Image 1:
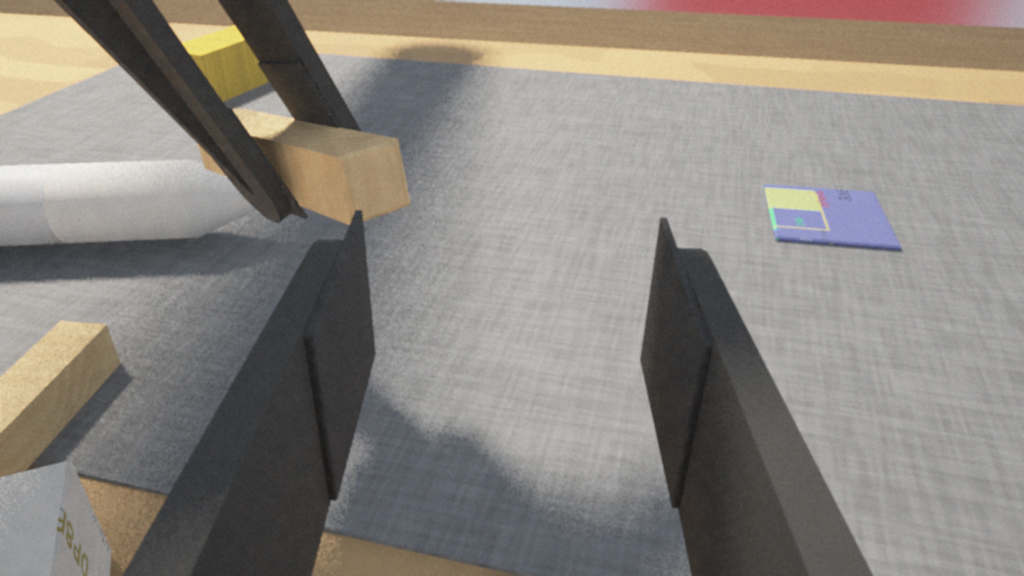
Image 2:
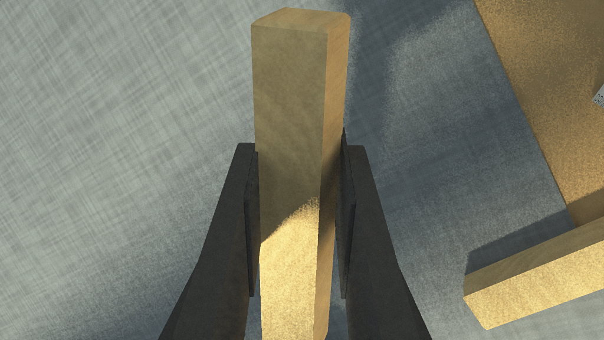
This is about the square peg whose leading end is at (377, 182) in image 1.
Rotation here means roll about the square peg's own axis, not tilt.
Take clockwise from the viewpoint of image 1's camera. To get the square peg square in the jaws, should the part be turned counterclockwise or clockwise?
Counterclockwise
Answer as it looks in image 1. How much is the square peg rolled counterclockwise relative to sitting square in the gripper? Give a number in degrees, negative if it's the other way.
-20
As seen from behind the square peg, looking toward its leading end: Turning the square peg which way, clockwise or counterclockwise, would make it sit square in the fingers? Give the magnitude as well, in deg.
20° clockwise
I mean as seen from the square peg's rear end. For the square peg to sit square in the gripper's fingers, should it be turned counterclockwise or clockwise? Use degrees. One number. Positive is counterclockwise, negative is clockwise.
-20
